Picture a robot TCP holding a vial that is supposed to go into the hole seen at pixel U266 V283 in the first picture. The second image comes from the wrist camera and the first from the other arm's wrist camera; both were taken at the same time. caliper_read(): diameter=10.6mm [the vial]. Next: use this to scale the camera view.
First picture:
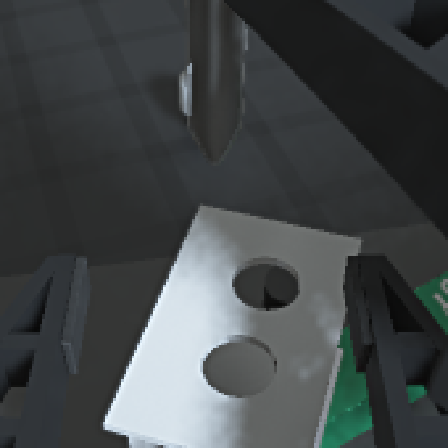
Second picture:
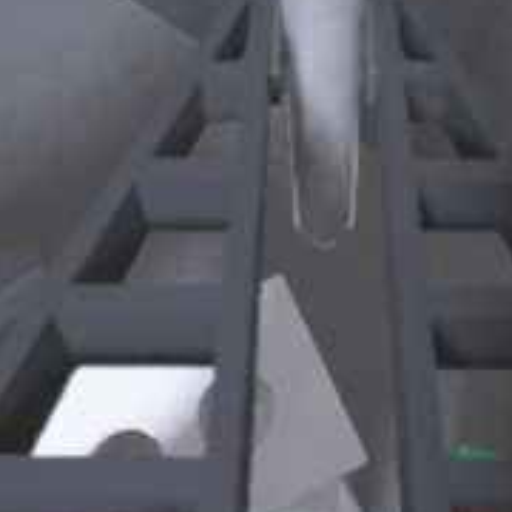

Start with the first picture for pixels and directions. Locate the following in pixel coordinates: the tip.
(214, 161)
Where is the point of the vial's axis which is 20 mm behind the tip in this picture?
(215, 79)
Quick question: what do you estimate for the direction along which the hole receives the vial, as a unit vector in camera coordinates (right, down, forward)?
[0.00, 0.72, 0.69]
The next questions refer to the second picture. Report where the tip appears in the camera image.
(324, 242)
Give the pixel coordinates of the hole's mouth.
(235, 410)
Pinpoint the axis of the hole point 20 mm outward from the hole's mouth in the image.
(225, 356)
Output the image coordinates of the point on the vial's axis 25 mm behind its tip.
(323, 161)
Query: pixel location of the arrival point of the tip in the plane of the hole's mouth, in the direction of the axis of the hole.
(324, 254)
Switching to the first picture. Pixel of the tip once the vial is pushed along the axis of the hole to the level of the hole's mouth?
(214, 177)
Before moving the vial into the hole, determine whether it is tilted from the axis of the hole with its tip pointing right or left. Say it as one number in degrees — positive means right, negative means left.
0.0
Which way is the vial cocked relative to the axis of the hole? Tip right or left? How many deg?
0.0°
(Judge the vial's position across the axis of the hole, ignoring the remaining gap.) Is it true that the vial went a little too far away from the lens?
Yes
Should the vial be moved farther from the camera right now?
No
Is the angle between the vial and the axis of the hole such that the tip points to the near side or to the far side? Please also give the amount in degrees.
0.0°
